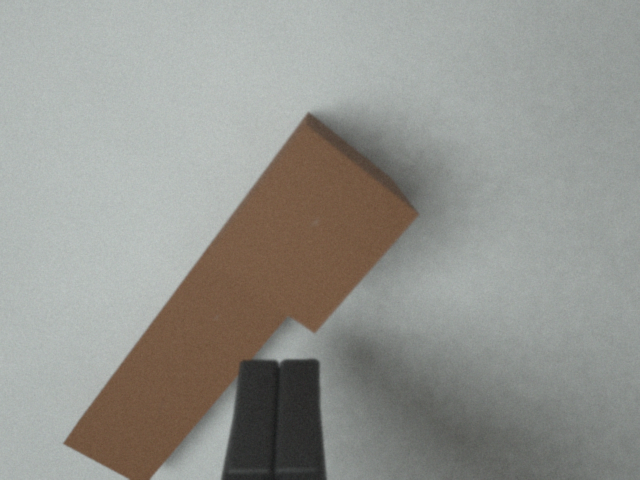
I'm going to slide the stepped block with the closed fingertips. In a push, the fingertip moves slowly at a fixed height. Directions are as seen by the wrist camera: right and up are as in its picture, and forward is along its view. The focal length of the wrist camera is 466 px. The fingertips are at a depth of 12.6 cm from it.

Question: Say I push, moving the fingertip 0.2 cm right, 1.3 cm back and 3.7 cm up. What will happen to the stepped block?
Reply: It slides, and turns counterclockwise by about 20° (seen from above).

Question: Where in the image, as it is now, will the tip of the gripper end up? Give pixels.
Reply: (285, 247)

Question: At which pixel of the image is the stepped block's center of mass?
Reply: (250, 283)

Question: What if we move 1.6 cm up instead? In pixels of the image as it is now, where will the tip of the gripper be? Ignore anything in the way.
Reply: (282, 325)
